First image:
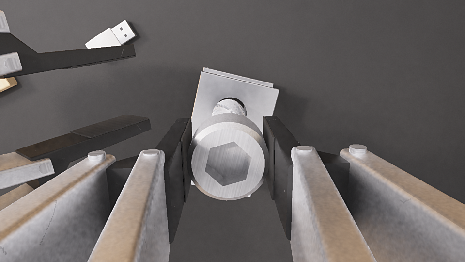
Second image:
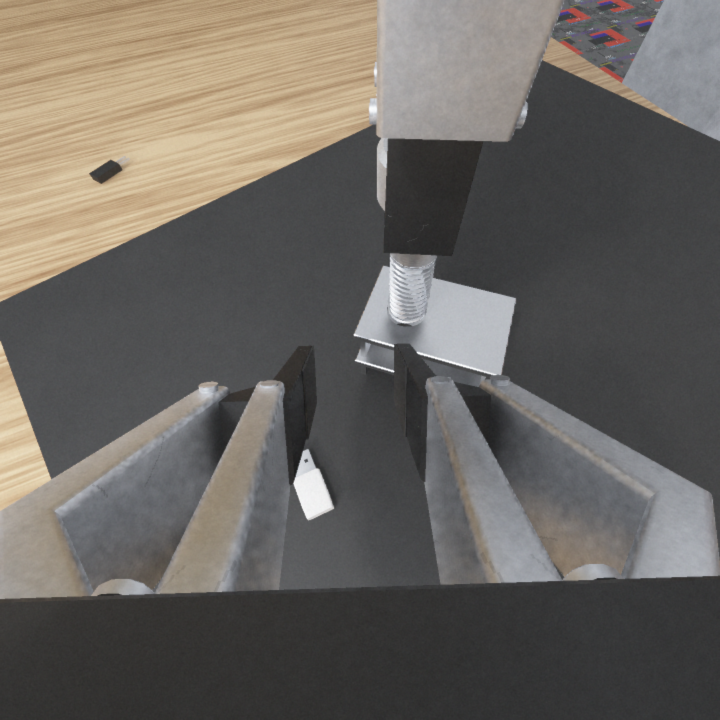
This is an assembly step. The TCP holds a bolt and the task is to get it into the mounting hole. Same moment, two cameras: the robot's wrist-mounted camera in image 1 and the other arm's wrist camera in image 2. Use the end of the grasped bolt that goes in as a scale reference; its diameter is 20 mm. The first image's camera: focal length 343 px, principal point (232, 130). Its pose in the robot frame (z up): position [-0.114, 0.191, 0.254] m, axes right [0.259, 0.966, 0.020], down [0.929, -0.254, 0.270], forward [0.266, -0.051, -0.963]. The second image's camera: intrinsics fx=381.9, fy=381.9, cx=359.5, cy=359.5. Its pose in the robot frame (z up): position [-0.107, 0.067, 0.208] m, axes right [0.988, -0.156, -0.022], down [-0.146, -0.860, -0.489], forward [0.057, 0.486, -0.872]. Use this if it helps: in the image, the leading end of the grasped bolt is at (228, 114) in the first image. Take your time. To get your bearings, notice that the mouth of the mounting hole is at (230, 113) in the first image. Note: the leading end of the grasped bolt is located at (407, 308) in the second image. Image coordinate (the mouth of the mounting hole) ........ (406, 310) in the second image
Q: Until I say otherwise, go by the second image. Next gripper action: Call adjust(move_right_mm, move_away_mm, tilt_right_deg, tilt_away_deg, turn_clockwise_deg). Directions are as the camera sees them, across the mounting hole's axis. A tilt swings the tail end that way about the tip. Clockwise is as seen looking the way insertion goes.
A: adjust(-0.1, 1.2, 1, 1, 0)
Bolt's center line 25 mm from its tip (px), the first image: (228, 124)
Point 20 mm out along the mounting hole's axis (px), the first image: (230, 121)
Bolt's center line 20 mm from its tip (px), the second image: (410, 282)
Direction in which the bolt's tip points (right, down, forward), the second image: [0.04, 0.48, 0.88]
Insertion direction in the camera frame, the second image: [0.02, 0.49, 0.87]
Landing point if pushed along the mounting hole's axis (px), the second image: (406, 312)
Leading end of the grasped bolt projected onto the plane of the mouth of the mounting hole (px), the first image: (228, 113)
